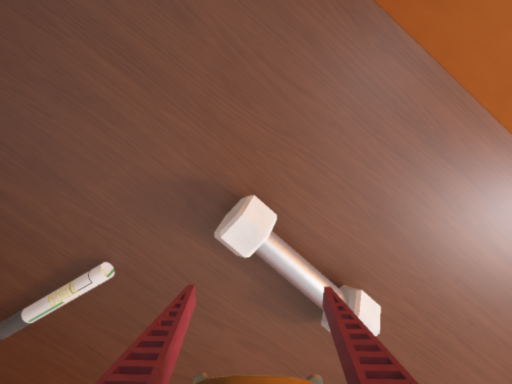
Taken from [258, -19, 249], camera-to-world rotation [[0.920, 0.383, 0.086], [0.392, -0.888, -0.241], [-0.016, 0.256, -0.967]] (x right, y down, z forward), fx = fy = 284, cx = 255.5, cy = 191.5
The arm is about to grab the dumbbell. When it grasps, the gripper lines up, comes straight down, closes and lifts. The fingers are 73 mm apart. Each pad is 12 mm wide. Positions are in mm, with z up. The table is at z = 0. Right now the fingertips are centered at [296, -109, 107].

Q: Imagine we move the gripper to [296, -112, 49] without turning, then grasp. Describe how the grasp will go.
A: The fingers miss it, and close on air.
